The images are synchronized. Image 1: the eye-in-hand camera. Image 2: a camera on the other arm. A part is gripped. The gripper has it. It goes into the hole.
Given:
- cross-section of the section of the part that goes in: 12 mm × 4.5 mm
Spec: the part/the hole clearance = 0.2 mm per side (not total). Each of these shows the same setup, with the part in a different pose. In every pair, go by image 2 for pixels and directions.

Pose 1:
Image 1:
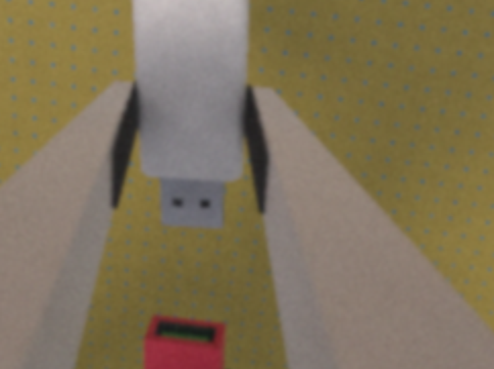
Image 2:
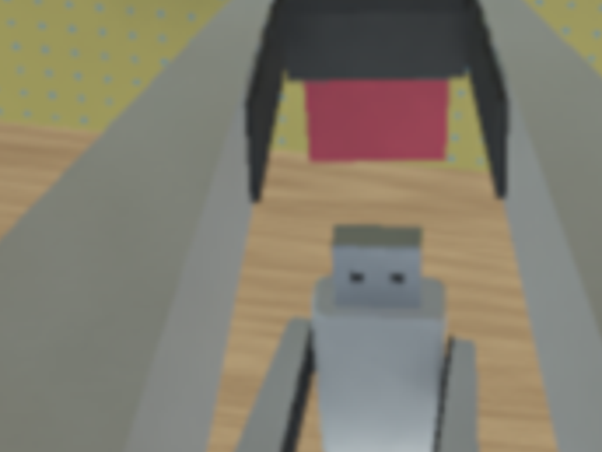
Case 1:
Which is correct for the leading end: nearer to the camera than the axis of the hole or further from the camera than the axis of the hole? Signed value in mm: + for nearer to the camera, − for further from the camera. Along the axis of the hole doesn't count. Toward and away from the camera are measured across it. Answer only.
-4.6
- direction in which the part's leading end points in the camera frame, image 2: [-0.01, -0.78, -0.63]

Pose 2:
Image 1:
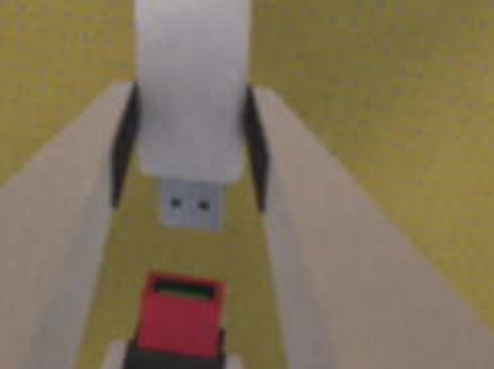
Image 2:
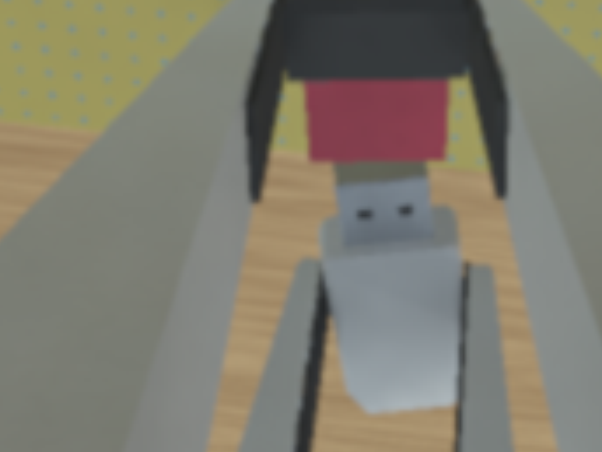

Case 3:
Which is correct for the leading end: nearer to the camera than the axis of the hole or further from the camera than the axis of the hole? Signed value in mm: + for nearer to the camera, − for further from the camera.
-5.6
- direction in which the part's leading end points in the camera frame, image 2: [-0.08, -0.72, -0.69]
